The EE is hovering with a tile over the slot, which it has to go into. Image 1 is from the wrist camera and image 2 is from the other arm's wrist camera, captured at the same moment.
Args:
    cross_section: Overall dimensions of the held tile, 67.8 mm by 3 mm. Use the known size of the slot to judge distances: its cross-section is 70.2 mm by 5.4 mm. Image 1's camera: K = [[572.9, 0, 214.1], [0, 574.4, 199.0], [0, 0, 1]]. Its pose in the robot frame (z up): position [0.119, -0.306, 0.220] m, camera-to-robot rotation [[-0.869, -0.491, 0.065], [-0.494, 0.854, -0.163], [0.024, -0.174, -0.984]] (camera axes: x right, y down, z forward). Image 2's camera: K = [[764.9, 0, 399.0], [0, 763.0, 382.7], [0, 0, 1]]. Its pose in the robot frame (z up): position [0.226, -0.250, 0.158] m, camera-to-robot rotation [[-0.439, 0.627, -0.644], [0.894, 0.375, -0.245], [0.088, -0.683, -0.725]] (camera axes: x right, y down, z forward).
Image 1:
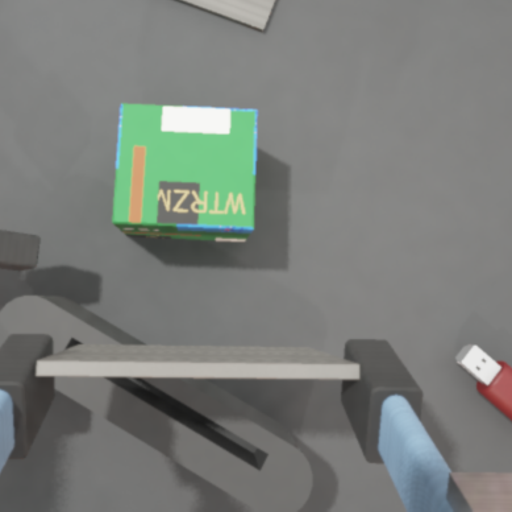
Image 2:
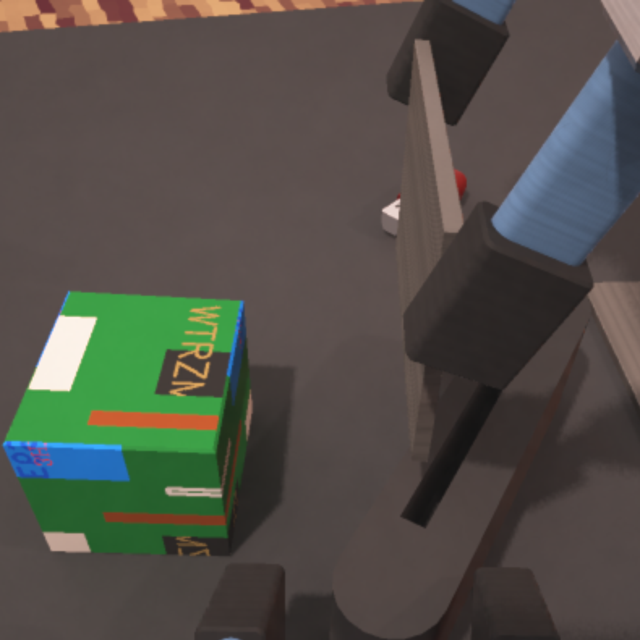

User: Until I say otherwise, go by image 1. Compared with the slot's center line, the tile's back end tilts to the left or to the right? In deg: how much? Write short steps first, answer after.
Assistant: Leading end at (195, 351)
50 mm back along its center line: (200, 370)
If it were straight, that would be at (193, 371)
The difference has a component of 7.4 px to the right
At about 4.76 px/mm, that's 7.4 / 4.76 = 1.6 mm
Its back end leans asin(1.6 / 50) = 2° that way, so its leading end points to the left
So: 2° right
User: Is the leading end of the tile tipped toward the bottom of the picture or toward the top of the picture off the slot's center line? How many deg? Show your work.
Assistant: Leading end at (195, 351)
50 mm back along its center line: (200, 370)
If it were straight, that would be at (193, 371)
The difference has a component of 1.6 px toward the top of the picture
At about 4.95 px/mm, that's 1.6 / 4.95 = 0.3 mm
Its back end leans asin(0.3 / 50) = 0° that way
So: 0°
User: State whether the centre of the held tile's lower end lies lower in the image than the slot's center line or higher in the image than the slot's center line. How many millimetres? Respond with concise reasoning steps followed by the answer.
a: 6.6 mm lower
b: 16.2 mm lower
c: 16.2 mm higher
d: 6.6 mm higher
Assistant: Leading end at (195, 351), slot at (164, 403)
Gap along the axis ≈ 9.8 mm
Pushed straight in, it lands at (195, 348)
Its miss has a component of 54.5 px toward the top of the picture
Scale that way ≈ 3.36 px/mm
Offset = 54.5 / 3.36 = 16.2 mm
So: c
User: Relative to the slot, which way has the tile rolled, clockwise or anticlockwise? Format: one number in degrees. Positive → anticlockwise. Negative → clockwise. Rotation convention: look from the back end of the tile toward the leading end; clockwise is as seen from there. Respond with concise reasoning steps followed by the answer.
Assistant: Across its leading end, its midline runs from (79, 349) to (308, 352)
Matched to the slot, that would run from (96, 293) to (295, 409)
So it's rolled about 29° anticlockwise
So: 29
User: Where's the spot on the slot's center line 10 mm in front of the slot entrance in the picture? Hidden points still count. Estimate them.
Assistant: (162, 409)
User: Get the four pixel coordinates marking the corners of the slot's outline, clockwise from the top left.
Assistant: (71, 337), (268, 454), (260, 471), (62, 352)
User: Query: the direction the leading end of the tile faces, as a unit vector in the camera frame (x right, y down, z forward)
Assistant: [-0.06, 0.18, 0.98]
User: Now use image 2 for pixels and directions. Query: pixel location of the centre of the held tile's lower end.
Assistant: (409, 339)
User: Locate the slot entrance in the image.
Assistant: (481, 403)
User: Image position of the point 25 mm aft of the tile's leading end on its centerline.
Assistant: (420, 243)
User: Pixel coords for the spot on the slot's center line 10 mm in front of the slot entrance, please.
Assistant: (489, 371)
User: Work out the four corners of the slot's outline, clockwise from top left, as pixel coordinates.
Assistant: (523, 308), (544, 316), (425, 528), (399, 516)
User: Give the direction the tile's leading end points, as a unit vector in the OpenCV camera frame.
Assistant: [-0.08, 0.71, 0.70]
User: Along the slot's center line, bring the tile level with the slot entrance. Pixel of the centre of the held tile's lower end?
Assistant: (404, 371)
